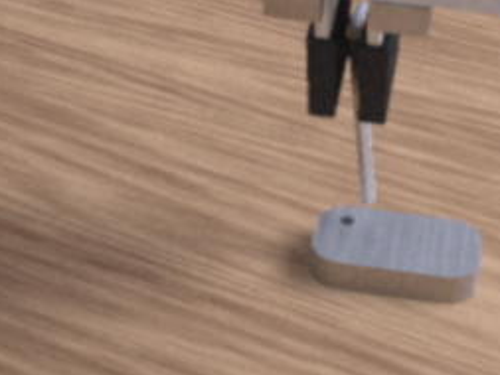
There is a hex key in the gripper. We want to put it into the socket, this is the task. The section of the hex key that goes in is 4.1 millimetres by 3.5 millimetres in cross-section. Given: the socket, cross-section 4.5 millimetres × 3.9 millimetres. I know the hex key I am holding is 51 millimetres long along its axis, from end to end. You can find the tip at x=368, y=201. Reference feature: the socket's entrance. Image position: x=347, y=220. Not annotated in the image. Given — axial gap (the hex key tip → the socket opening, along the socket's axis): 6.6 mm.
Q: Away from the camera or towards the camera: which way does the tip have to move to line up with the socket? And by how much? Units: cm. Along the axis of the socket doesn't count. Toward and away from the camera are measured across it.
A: 0.0 cm
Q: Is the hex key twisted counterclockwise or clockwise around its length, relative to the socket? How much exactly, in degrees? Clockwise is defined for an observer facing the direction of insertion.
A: Unclear from this view: somewhere between 42.0 degrees clockwise and 13.0 degrees counterclockwise. I'd look again from closer, or from another side.
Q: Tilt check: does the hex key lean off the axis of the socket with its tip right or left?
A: Right
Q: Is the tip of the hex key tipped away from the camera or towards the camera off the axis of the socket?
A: Towards
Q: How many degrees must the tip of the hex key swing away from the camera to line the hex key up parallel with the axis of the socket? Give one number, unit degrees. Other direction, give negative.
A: 5.9
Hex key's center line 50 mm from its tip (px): x=353, y=24
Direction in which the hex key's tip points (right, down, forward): [0.07, 0.92, 0.38]
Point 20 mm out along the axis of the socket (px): x=352, y=157
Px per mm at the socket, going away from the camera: 2.1
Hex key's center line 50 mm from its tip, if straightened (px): x=384, y=33
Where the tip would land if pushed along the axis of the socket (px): x=366, y=222
